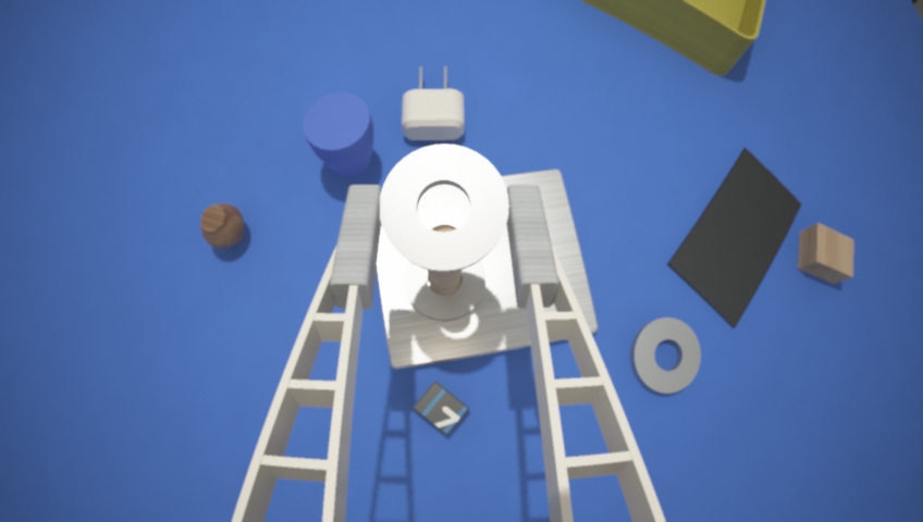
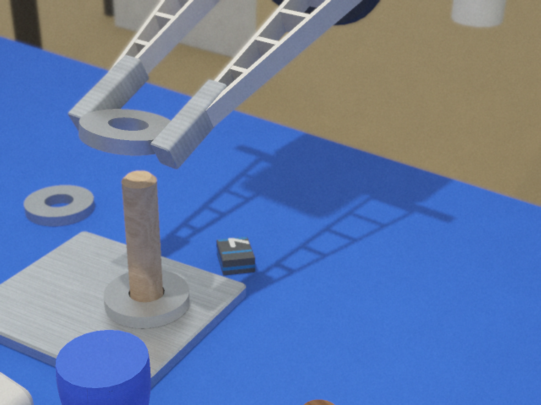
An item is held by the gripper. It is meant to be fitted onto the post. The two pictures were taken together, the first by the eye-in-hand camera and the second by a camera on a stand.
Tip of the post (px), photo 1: (444, 242)
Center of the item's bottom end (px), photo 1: (444, 210)
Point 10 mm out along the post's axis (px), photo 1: (444, 232)
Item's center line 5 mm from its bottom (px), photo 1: (443, 206)
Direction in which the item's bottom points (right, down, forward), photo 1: [-0.01, 0.13, 0.99]
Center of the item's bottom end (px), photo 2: (127, 138)
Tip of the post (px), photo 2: (138, 176)
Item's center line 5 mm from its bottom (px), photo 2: (128, 126)
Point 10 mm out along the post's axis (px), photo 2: (137, 153)
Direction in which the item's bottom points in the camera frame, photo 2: [-0.13, 0.91, 0.40]
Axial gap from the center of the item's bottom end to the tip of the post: 17.6 mm
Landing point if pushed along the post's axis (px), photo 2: (130, 179)
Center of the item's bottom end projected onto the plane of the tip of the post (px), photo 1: (444, 229)
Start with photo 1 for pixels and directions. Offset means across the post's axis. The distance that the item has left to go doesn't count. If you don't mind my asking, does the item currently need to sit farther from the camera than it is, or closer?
closer
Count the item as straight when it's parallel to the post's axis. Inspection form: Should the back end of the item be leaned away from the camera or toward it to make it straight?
The back end should be leaned 8° away from the camera.
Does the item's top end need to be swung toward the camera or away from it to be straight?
The top end needs to be swung away from the camera.
